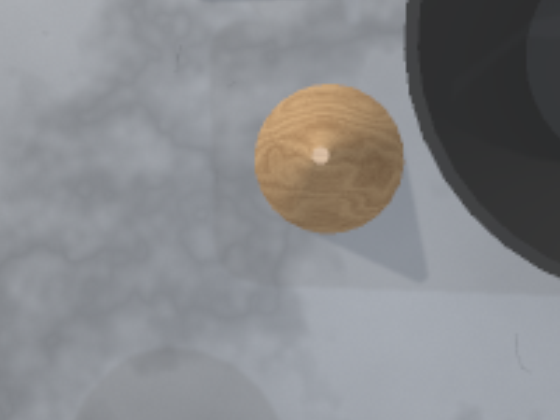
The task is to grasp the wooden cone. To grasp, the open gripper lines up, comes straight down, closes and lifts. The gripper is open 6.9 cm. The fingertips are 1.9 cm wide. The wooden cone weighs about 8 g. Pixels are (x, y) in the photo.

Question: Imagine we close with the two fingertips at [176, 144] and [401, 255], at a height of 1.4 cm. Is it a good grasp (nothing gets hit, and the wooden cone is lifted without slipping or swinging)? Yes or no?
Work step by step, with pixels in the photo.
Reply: Way in: clear.
The fingers overlap it by 0.7 cm from their tips.
They meet a corner or a slope.
That's too steep for friction to hold.
Answer: No
